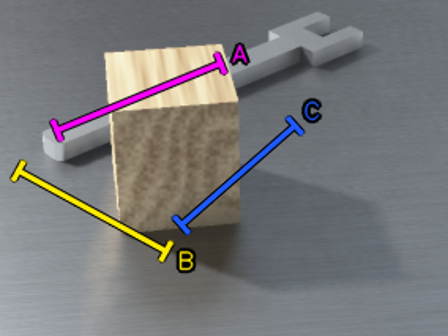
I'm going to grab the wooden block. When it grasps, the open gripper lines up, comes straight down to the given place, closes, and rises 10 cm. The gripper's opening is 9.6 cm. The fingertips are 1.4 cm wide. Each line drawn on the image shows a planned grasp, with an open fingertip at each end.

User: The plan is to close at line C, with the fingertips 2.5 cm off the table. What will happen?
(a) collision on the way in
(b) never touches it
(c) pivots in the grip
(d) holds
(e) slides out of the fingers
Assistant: e
